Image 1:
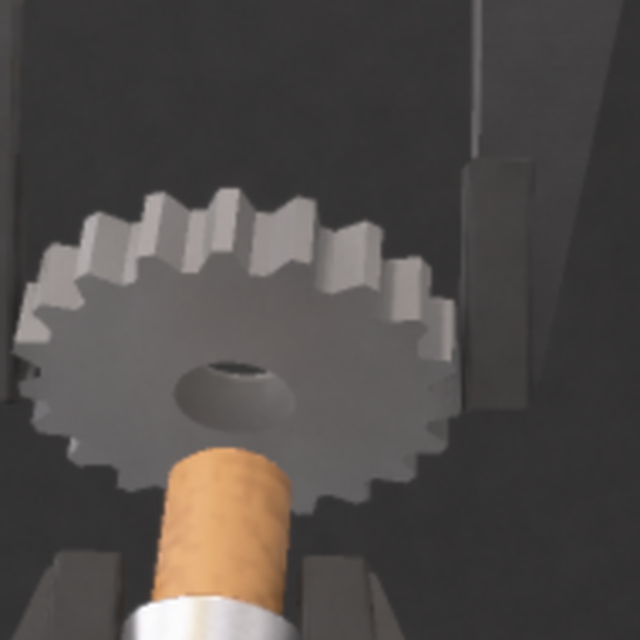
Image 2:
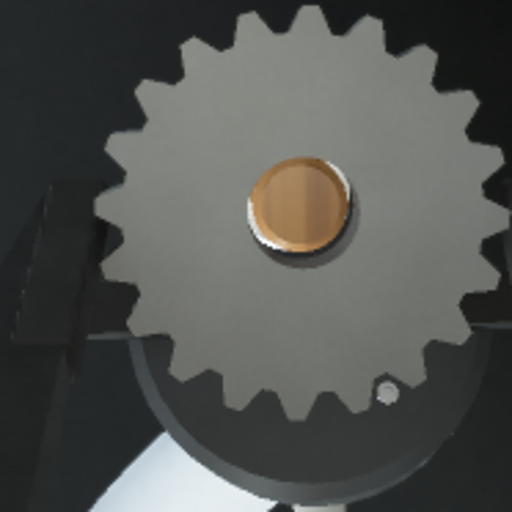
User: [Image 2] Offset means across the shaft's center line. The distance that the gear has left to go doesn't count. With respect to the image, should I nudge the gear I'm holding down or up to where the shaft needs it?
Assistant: down
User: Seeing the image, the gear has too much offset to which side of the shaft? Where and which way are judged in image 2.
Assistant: The left
